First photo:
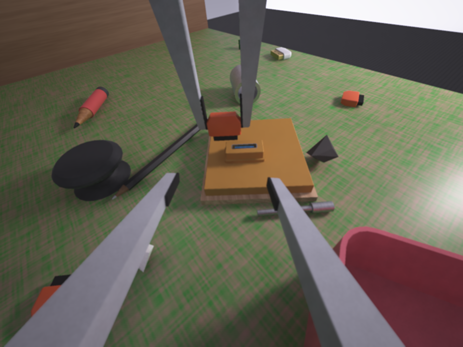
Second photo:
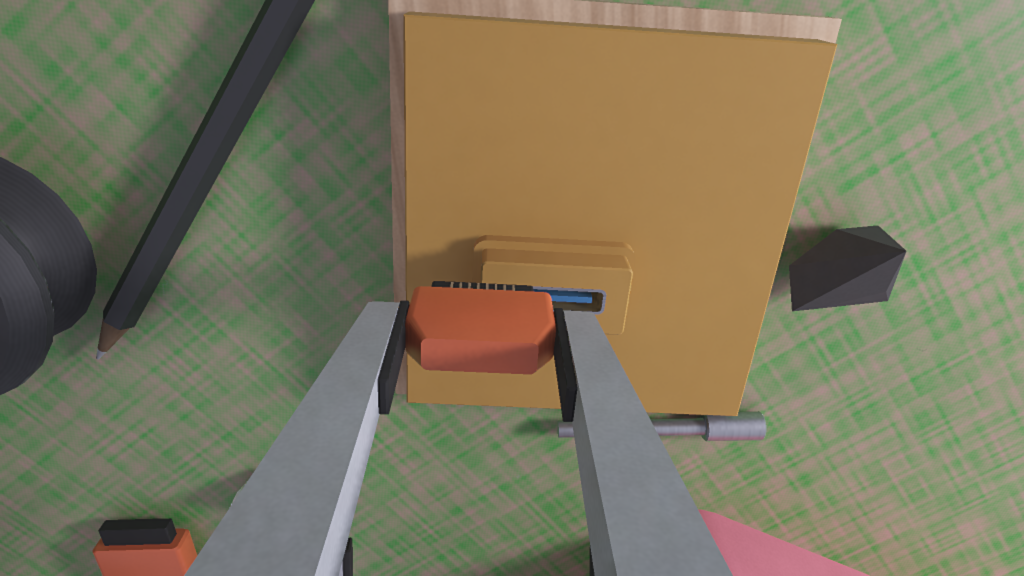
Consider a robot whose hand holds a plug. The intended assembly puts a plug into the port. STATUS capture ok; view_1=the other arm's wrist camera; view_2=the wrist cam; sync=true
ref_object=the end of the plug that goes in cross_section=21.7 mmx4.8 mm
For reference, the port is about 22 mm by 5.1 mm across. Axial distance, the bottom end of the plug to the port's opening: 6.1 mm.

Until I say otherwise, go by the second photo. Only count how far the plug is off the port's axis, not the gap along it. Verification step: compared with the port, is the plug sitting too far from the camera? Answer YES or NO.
NO
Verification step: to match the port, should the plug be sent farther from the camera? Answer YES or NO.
YES
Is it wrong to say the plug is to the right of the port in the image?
Yes
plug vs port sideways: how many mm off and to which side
15.8 mm, left
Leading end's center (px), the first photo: (225, 139)
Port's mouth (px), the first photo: (244, 146)
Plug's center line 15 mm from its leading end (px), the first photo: (224, 125)
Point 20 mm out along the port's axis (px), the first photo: (243, 128)
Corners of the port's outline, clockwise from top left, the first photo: (232, 145), (256, 143), (256, 147), (232, 148)
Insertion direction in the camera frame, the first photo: [0.07, 0.67, 0.74]
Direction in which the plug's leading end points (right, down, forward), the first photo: [0.06, 0.67, 0.74]
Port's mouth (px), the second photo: (554, 299)
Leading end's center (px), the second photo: (482, 292)
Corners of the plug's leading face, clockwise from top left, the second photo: (432, 280), (533, 285), (531, 304), (431, 299)
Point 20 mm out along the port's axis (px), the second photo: (562, 346)
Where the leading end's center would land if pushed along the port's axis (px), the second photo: (483, 280)
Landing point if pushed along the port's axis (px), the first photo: (226, 144)
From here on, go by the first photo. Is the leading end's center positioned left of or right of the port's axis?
Left
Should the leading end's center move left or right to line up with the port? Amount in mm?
Right, 16.3 mm
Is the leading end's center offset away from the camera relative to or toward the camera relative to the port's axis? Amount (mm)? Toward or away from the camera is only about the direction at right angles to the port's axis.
Away, 4.9 mm
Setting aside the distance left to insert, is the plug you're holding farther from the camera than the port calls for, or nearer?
Farther
